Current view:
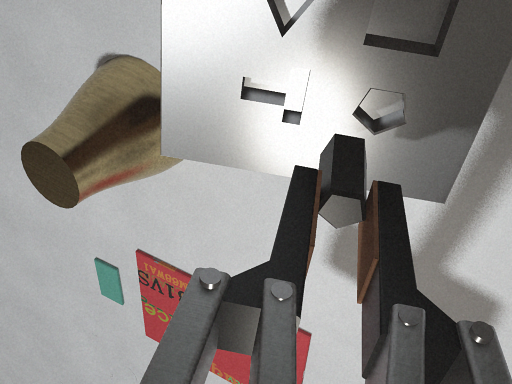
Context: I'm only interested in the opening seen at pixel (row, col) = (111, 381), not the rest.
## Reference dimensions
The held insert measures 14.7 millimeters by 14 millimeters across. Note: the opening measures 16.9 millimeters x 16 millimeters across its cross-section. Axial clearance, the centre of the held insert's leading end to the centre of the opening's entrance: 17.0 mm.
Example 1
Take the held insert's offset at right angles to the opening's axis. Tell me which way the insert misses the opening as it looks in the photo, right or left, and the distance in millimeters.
Left, 12 millimeters
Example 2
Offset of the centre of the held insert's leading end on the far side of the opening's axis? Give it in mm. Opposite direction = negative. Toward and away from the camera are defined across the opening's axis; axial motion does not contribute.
3
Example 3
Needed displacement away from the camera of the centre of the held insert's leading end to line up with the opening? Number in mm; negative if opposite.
-3
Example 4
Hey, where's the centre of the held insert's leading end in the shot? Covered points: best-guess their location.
(345,150)
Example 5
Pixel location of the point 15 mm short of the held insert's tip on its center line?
(343,180)
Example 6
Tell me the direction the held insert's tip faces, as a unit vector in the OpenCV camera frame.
[0.15, -0.63, 0.76]
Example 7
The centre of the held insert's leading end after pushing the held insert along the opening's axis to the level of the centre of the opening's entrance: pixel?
(345,120)
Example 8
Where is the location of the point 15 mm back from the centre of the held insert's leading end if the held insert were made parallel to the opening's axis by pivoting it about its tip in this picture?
(345,180)
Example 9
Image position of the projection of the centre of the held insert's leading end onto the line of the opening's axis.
(384,141)
